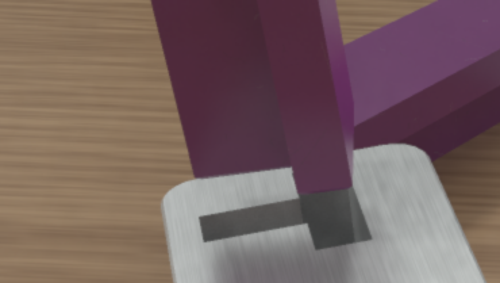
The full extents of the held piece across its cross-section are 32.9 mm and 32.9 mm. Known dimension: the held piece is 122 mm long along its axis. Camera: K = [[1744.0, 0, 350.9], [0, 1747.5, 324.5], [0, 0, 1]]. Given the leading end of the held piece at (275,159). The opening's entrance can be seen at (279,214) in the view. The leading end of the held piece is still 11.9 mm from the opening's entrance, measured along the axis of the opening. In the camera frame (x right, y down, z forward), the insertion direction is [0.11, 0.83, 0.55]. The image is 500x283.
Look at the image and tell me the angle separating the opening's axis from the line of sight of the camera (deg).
60°
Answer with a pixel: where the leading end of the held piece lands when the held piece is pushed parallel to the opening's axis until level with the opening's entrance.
(283,209)
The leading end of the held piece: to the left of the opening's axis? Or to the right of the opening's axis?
Right
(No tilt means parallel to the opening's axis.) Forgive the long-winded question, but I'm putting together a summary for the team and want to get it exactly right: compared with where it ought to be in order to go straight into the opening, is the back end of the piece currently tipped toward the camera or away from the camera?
Toward
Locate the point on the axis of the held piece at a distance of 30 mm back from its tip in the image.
(247,28)
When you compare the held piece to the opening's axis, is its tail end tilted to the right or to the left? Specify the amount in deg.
Left, 3°
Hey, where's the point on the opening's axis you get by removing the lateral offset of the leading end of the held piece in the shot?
(272,164)
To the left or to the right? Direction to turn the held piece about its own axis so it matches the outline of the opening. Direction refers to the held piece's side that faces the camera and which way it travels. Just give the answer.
Right
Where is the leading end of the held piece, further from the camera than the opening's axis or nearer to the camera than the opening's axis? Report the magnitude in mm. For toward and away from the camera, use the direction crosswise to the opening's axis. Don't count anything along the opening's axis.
Further, 2 mm
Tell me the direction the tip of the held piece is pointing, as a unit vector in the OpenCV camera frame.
[0.16, 0.80, 0.58]
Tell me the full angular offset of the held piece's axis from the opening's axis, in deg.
4°
